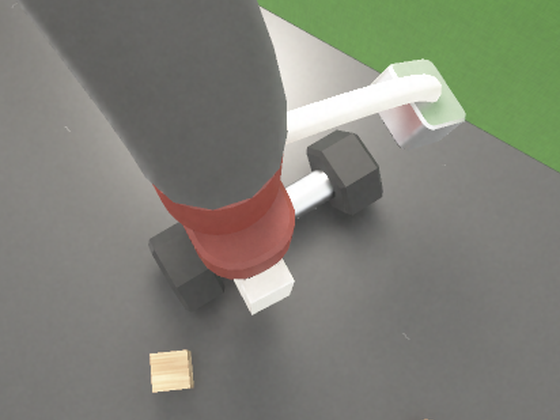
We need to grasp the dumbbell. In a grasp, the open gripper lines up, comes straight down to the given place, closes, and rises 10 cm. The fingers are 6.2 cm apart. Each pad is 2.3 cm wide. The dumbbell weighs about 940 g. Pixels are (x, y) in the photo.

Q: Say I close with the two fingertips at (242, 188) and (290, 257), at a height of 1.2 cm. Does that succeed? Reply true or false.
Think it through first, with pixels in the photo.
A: Way in: clear.
The fingers overlap it by 2.6 cm from their tips.
Width at the pads: 2.4 cm
Once gripped, the pads press on it head-on.
Weight: about 940 g
Center of mass: (266, 217), 0.1 cm horizontally from the middle of where it's gripped
The pads can hold that.
Answer: true
